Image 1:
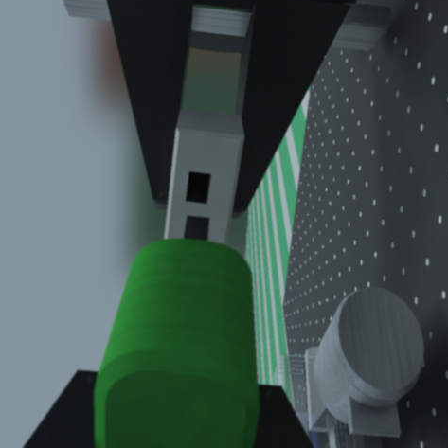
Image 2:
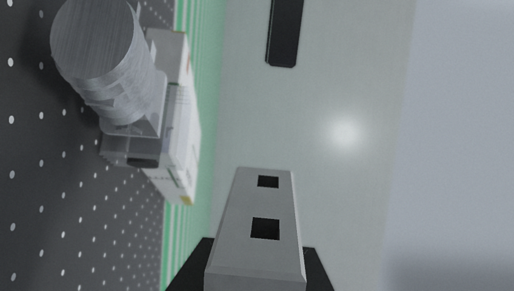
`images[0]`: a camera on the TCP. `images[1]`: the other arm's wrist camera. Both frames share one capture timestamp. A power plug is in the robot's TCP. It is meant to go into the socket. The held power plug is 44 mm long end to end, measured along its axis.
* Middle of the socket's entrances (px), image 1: (192, 231)
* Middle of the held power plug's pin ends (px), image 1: (192, 281)
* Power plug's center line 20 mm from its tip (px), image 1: (184, 353)
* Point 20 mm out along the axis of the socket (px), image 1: (189, 273)
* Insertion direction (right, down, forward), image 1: [0.06, -0.41, 0.91]
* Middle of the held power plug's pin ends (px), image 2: (276, 65)
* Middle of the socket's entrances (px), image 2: (267, 201)
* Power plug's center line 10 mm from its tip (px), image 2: (283, 6)
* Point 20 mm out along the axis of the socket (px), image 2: (275, 107)
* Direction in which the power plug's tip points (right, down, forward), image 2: [-0.11, 0.97, 0.24]
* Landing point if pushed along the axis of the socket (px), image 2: (263, 207)
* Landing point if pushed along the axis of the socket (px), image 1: (196, 220)

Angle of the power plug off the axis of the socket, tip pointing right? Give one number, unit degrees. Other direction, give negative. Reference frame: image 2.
-1.5

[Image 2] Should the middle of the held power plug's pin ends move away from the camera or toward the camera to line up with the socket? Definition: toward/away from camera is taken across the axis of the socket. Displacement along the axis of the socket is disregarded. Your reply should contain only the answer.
Away

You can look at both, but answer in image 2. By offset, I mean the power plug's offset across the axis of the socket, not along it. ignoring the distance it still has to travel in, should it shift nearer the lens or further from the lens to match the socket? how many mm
further from the lens, 3.0 mm

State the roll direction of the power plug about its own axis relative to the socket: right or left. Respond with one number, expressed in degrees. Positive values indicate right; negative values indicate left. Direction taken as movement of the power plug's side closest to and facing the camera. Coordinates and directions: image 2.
2.5

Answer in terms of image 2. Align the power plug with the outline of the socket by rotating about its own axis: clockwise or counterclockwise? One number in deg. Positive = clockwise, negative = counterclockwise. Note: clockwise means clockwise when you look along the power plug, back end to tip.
2.5

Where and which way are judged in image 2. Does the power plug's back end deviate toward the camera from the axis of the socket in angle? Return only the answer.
No

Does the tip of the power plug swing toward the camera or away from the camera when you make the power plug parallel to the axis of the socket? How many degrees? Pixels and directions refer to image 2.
Away, 3.3°

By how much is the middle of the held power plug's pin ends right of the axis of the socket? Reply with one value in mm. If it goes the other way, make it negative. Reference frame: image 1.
0.8

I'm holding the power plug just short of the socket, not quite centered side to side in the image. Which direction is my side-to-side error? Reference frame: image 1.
Rightward.
